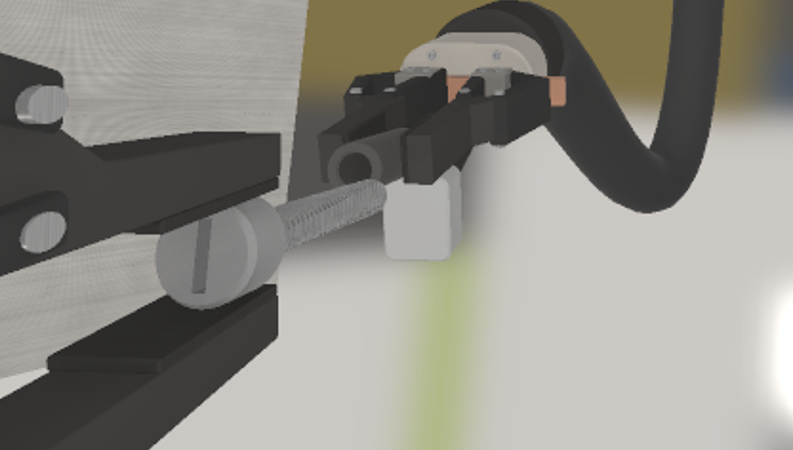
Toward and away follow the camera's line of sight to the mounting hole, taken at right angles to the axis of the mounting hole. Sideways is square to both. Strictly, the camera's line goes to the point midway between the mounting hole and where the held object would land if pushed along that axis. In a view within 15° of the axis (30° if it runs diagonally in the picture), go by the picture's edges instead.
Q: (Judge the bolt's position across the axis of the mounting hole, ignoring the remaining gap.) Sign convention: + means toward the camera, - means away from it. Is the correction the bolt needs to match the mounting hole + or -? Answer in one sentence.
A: The correction is -.

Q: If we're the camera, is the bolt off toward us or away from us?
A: toward us

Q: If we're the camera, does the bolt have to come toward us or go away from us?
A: away from us

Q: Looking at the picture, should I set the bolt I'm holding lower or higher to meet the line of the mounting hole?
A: higher

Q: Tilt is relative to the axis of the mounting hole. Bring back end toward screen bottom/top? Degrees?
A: Toward screen bottom, 4°
